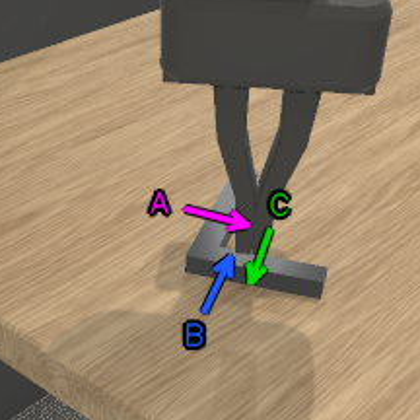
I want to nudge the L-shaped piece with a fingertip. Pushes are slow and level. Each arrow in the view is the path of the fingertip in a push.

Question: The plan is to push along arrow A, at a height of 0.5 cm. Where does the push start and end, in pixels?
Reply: From [186, 209] to [246, 224]

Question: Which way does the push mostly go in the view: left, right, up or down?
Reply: right

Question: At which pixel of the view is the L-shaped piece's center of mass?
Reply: [239, 236]

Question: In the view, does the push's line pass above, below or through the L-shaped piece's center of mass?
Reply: Above it

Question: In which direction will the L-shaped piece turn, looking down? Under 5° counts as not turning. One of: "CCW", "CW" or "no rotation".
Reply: CW
